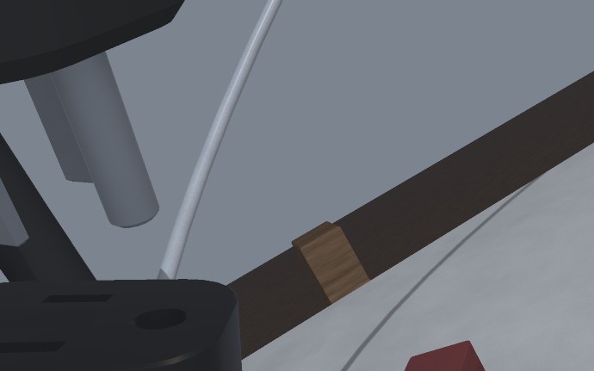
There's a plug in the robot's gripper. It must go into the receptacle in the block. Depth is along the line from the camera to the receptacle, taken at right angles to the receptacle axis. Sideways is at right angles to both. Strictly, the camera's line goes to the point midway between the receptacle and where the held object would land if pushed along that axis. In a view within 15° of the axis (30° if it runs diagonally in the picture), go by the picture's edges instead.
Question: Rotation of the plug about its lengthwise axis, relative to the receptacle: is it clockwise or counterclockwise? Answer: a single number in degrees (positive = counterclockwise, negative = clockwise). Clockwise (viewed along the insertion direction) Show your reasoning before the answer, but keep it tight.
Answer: Across its tip, its midline runs from (34, 251) to (135, 181)
Matched to the receptacle, that would run from (63, 250) to (110, 182)
So it's rolled about 24° clockwise
Final answer: -24
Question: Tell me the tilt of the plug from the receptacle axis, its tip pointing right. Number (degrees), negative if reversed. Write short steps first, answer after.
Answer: Tip at (89, 213)
10 mm back along its center line: (50, 120)
If it were straight, that would be at (76, 112)
The difference has a component of 26.7 px left
At about 11.94 px/mm, that's 26.7 / 11.94 = 2.2 mm
Its tail end leans asin(2.2 / 10) = 13° that way, so its tip points right
Final answer: 13
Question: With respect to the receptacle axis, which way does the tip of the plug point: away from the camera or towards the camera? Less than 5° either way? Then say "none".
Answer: Away
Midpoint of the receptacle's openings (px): (103, 319)
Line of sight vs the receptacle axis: 69°
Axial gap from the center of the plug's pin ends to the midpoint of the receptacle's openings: 11.5 mm
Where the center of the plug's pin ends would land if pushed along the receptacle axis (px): (102, 319)
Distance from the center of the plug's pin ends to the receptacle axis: 0.2 mm
